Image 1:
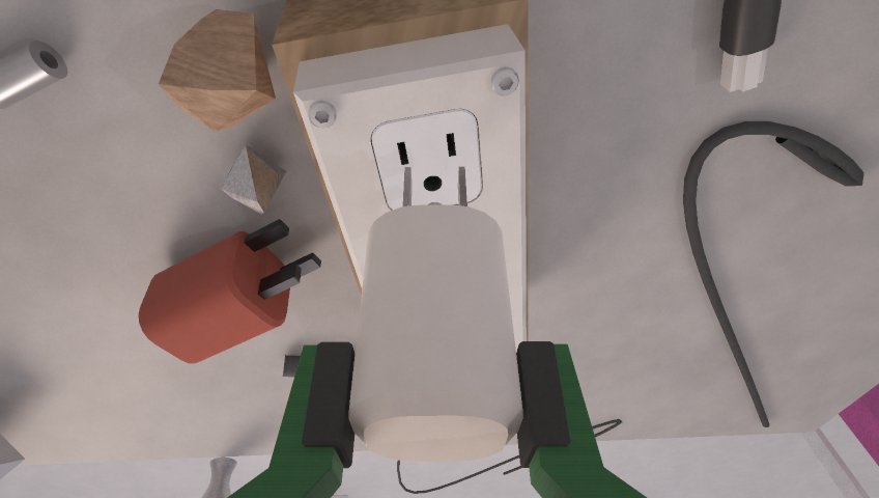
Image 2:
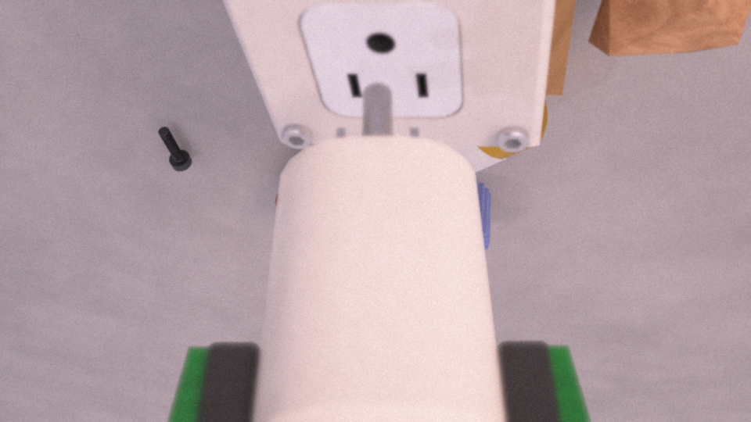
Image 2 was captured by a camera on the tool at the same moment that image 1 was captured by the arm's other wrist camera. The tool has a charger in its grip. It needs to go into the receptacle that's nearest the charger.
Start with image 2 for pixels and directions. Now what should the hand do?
Tilt the charger's rear end 6° left and 9° away from the camera, pivoting on its tip. Roll it 7° counterclockwise, as seen from its rear end. Then guide it straight in.
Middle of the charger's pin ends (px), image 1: (434, 190)
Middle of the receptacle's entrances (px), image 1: (429, 165)
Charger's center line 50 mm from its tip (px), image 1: (435, 380)
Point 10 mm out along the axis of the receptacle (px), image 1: (434, 187)
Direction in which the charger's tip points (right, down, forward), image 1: [0.00, -0.78, 0.63]
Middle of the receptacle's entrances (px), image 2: (384, 66)
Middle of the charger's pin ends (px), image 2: (377, 117)
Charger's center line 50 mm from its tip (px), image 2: (378, 391)
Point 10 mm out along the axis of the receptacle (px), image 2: (378, 110)
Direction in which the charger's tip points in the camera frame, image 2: [0.00, -0.78, 0.63]
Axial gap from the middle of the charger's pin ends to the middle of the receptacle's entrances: 11.5 mm
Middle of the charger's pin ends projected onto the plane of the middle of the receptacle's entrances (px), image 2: (384, 67)
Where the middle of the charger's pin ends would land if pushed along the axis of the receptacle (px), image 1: (429, 165)
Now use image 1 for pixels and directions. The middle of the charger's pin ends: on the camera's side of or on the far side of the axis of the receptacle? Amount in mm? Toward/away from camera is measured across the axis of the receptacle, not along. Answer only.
Camera's side, 0.1 mm
